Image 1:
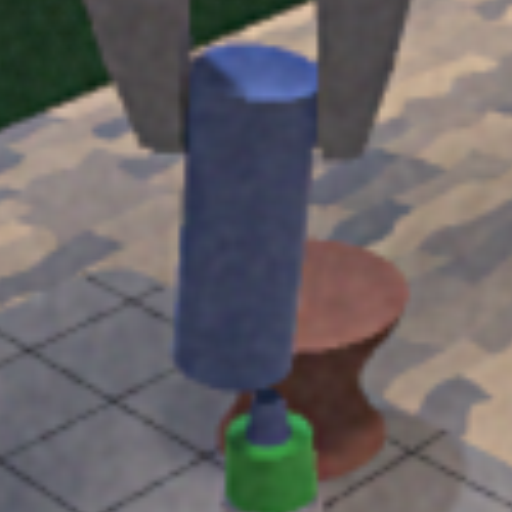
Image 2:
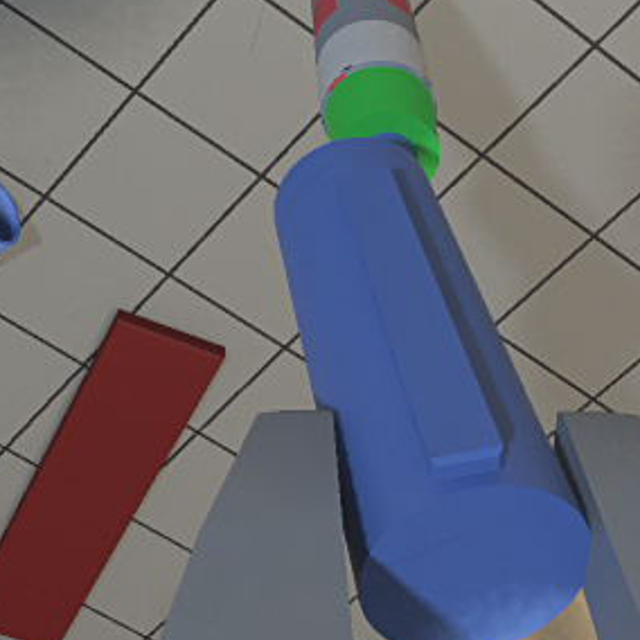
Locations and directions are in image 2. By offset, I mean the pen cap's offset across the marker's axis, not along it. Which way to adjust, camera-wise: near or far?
Far.
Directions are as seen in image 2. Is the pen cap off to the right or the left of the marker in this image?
The left
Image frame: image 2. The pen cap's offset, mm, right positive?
-5.4 mm
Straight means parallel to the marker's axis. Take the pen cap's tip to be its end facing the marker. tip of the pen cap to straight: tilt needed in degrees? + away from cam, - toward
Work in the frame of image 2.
+2°
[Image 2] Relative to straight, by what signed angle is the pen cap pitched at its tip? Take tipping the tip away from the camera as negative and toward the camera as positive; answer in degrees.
+2°
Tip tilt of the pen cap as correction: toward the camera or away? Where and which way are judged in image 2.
As correction, the tip should be tilted 2° away from the camera.
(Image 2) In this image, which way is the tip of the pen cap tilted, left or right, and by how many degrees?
Left, 7 degrees
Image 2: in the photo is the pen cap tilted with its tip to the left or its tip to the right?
left
